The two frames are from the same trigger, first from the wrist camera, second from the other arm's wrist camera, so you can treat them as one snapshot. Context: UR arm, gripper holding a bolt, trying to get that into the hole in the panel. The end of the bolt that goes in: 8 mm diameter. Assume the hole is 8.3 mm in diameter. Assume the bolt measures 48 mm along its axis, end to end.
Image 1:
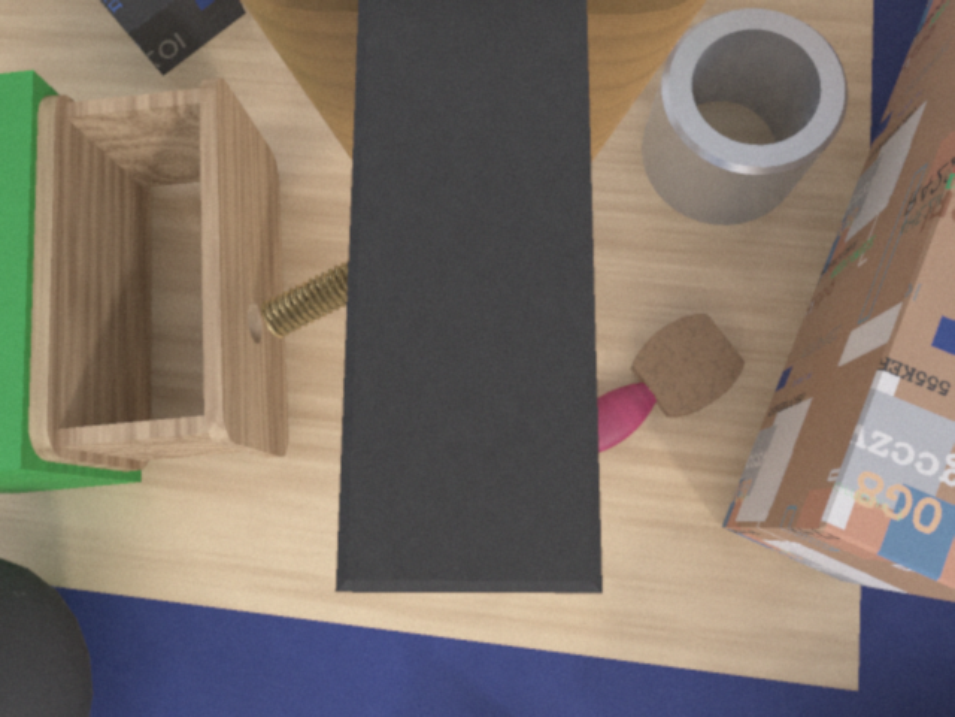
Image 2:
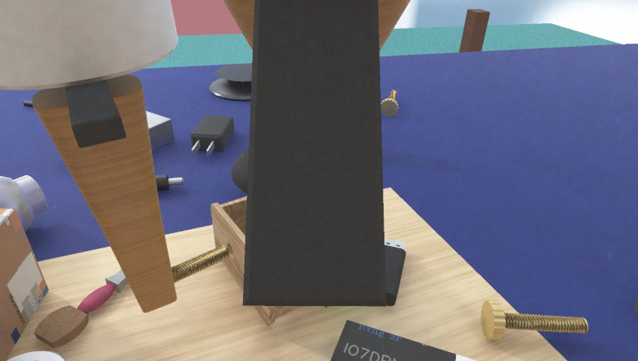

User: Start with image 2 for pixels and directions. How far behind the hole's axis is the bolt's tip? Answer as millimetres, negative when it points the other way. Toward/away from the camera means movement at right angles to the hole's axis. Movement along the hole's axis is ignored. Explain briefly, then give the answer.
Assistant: Image 2: tip at [224, 252], hole at [230, 250]
Image 1: tip at [271, 320], hole at [255, 322]
Let g be the gap along the axis, d the offset away from image 2's camera, and s the offset downward in image 2
s ≈ 0.0 mm
In image 2 it looks 3.1 mm out along the axis: 0.96 g + 0.27 d = 3.1
In image 1 it looks -0.1 mm across the axis (down is positive): 0.9 d - 0.44 s = -0.1
Solving: g = 3.3 mm, d = -0.1 mm
Answer: -0.1
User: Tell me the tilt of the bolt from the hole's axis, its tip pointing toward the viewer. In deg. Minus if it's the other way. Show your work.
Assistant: If it were straight, the bolt would be seen about 75° from end-on
It's seen about 54° from end-on
Its back end leans 75 - 54 = 21° toward the viewer, so its tip points away from the viewer
Answer: -21
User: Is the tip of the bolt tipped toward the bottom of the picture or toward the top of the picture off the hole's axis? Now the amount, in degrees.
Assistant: Up, 3°
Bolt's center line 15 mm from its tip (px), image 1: [338, 287]
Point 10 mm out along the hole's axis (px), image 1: [305, 317]
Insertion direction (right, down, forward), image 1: [-1.00, 0.09, 0.03]
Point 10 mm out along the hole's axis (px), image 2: [213, 256]
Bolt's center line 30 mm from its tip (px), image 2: [178, 272]
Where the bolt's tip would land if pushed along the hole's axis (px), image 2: [230, 249]
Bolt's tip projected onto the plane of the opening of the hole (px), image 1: [254, 322]
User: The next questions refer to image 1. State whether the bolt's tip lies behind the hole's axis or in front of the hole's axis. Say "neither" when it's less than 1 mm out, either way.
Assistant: neither
